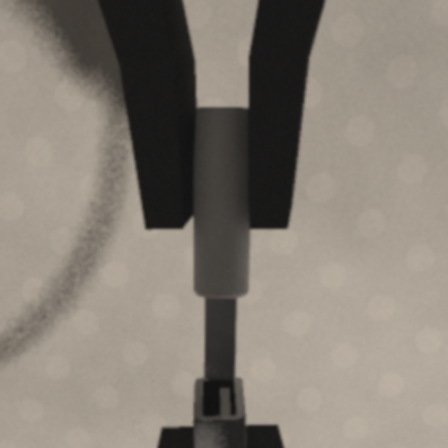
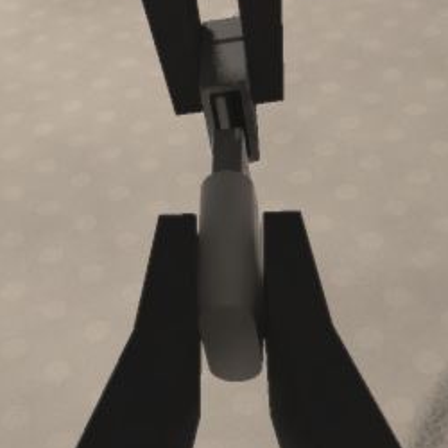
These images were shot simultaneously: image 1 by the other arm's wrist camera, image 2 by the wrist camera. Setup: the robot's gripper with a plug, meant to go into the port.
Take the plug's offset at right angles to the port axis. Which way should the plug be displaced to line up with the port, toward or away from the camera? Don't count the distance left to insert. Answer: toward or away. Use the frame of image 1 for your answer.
toward

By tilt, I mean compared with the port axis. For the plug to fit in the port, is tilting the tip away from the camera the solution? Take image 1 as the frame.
Yes

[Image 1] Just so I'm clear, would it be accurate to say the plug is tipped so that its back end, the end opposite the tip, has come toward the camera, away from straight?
No

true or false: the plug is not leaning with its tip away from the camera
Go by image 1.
true

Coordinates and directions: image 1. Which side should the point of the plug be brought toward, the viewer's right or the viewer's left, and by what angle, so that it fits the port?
The viewer's right, 2°

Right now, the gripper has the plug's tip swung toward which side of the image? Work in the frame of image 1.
Left
